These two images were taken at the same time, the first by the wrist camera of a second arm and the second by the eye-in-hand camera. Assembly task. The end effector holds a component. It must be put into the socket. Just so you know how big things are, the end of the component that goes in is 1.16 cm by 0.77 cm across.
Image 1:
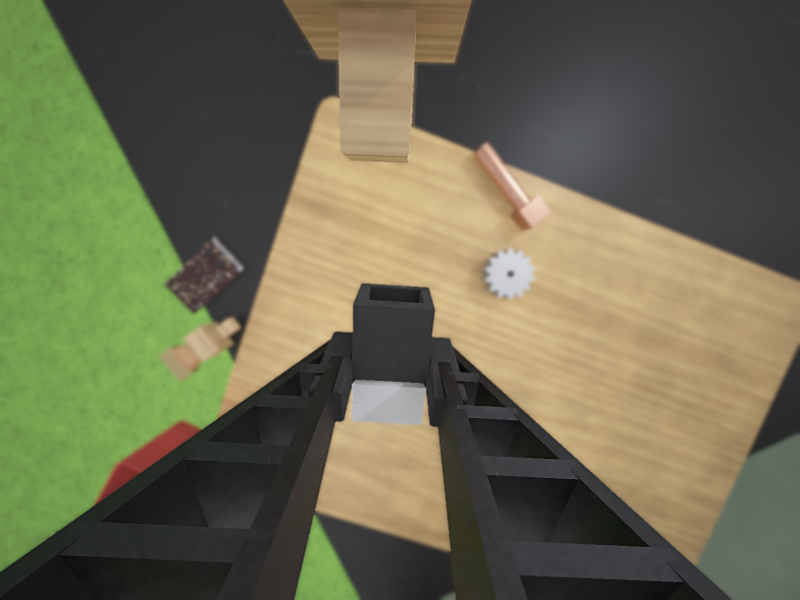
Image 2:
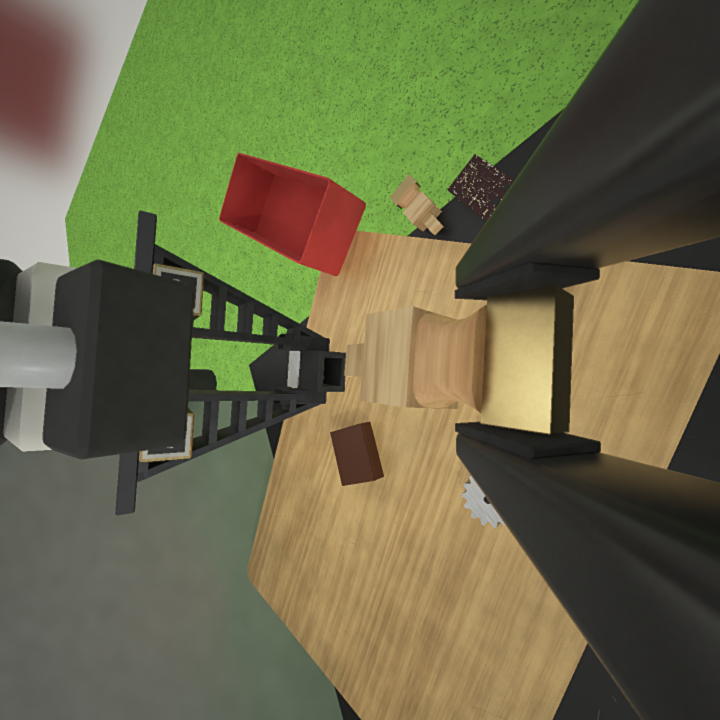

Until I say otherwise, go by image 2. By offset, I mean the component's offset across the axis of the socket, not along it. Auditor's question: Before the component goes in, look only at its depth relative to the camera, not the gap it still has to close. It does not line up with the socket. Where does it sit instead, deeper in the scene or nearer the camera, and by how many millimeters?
Nearer the camera, 8 mm

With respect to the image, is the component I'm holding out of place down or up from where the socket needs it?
up

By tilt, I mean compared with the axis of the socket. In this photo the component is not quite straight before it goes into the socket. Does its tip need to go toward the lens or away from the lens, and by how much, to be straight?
Away from the lens, 5°

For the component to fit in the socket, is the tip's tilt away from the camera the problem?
No

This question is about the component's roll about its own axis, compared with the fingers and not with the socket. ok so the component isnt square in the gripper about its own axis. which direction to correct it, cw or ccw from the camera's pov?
ccw

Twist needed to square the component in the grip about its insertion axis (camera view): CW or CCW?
CCW
